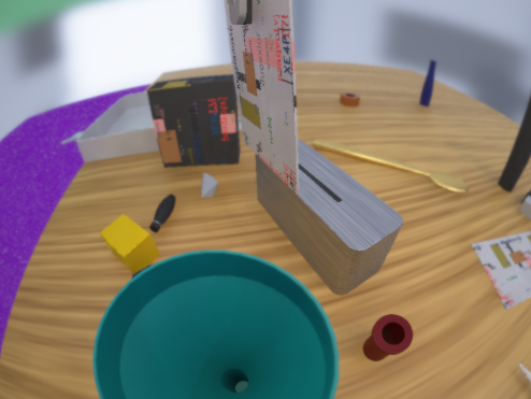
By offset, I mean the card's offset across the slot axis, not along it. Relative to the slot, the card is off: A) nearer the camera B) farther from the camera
A

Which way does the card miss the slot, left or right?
left

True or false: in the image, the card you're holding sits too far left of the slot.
True

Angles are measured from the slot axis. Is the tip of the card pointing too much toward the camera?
No

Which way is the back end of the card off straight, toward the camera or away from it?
Toward the camera, by 3°.

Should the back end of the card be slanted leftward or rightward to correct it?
It should be slanted rightward.
